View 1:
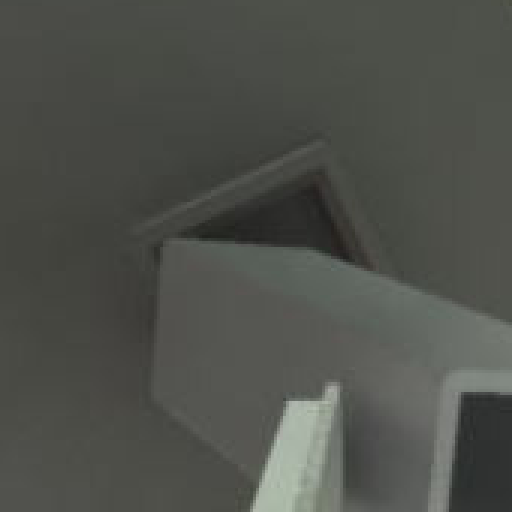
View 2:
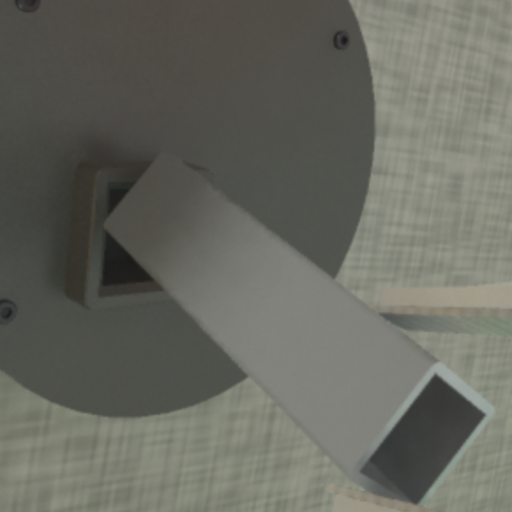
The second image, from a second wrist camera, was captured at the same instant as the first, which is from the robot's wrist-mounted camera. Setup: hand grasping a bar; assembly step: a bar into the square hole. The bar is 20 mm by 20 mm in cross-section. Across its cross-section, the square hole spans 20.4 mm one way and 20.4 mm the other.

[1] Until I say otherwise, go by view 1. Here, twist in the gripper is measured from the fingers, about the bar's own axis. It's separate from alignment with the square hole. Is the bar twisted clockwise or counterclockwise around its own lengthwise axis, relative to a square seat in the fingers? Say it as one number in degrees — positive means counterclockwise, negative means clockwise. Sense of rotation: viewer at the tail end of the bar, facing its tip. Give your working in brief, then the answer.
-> Across its tip, its midline runs from (229, 404) to (243, 243)
Square in the fingers, that would run from (240, 403) to (232, 243)
So it's rolled about 8° clockwise
Answer: -8
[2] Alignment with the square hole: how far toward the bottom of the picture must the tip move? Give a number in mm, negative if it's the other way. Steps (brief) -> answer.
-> Tip at (236, 324), square hole at (279, 291)
Gap along the axis ≈ 4.4 mm
Pushed straight in, it lands at (234, 318)
Its miss has a component of 24.3 px toward the bottom of the picture
Scale that way ≈ 7.85 px/mm
Offset = 24.3 / 7.85 = 3.1 mm
Answer: -3.1
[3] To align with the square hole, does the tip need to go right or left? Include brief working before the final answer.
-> Tip at (236, 324), square hole at (279, 291)
Gap along the axis ≈ 4.4 mm
Pushed straight in, it lands at (234, 318)
Its miss has a component of 46.8 px left
Scale that way ≈ 8.04 px/mm
Offset = 46.8 / 8.04 = 5.8 mm
Answer: right
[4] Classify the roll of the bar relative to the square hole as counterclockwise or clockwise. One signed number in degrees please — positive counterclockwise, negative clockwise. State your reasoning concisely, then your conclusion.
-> Across its tip, its midline runs from (229, 404) to (243, 243)
Matched to the square hole, that would run from (271, 393) to (200, 252)
So it's rolled about 32° clockwise
Answer: -32
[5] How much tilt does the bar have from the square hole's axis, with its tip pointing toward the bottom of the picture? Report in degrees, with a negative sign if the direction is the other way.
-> 0
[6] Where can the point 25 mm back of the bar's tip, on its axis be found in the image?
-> (305, 363)
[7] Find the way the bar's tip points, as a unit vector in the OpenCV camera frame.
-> [-0.47, -0.25, 0.85]
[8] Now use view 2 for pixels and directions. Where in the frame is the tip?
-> (165, 211)
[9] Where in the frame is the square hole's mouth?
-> (152, 237)
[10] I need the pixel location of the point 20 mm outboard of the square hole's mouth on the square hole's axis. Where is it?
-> (209, 260)
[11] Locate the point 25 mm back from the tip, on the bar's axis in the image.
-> (225, 265)
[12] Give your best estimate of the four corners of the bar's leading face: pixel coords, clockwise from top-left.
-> (164, 147), (224, 197), (165, 270), (100, 226)
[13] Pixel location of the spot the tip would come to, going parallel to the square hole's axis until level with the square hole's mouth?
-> (153, 206)
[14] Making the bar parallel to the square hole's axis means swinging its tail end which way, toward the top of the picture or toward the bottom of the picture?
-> up
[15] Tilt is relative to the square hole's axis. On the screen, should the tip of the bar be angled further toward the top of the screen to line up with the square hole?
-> No
